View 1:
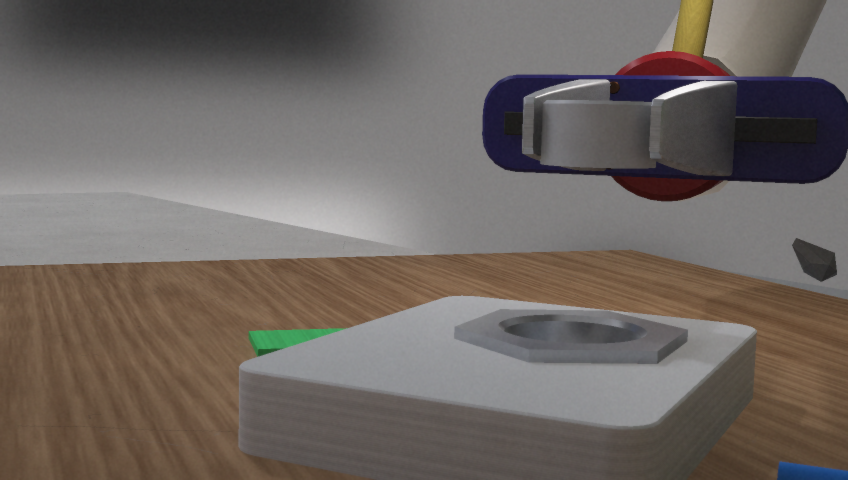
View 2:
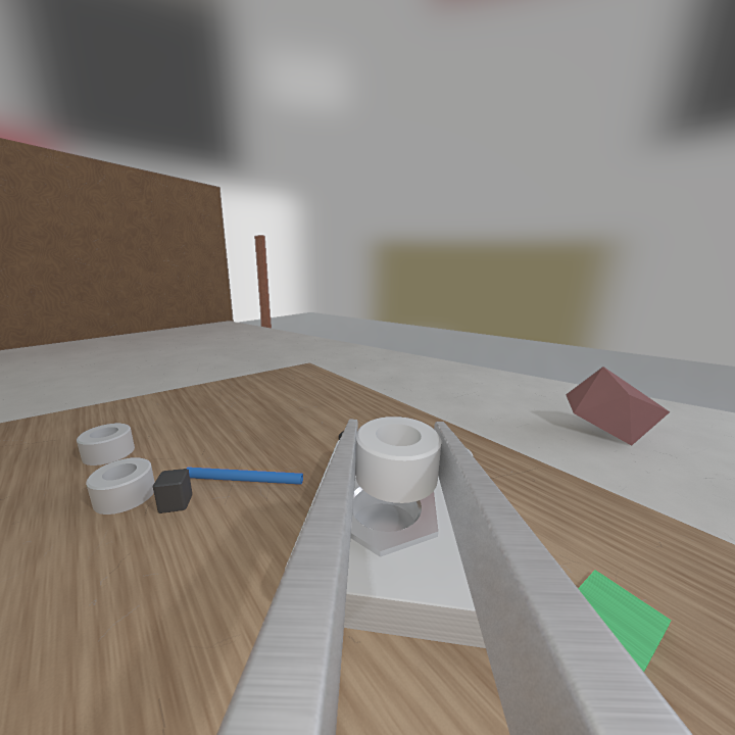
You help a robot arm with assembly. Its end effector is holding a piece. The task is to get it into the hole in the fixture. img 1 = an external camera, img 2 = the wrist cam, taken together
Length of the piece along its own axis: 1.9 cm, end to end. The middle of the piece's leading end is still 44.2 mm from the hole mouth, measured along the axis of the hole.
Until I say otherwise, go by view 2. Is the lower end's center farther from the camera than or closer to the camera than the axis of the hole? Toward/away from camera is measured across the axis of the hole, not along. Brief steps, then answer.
View 2: lower end at (396, 474), hole at (385, 503)
View 1: lower end at (597, 165), hole at (572, 328)
Let g be the gap along the axis, d the offset away from view 2's camera, and s the offset to the right in view 2
s ≈ 4.7 mm
In view 2 it looks 11.7 mm out along the axis: 0.77 g + 0.64 d - 0.01 s = 11.7
In view 1 it looks 50.0 mm out along the axis: 0.98 g - 0.18 d + 0.06 s = 50.0
Solving: g = 44.3 mm, d = -35.0 mm
=> Closer
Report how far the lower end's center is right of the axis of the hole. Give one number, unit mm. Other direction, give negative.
+4.7
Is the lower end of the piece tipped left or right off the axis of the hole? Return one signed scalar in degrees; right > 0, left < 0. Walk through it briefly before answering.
Lower end at (396, 474)
10 mm back along its center line: (397, 454)
If it were straight, that would be at (397, 454)
The difference has a component of 0.0 px right
At about 2.4 px/mm, that's 0.0 / 2.4 = 0.0 mm
Its upper end leans asin(0.0 / 10) = 0° that way
=> 0
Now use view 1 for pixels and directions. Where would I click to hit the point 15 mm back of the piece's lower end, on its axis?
(599, 116)
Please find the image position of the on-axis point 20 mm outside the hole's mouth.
(574, 257)
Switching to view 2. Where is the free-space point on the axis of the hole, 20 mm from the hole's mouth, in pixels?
(386, 473)
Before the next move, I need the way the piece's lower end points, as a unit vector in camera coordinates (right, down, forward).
[-0.02, 0.96, 0.29]
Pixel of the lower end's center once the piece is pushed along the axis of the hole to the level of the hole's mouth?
(391, 555)
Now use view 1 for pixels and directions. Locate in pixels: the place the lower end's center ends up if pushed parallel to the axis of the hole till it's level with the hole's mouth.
(591, 307)
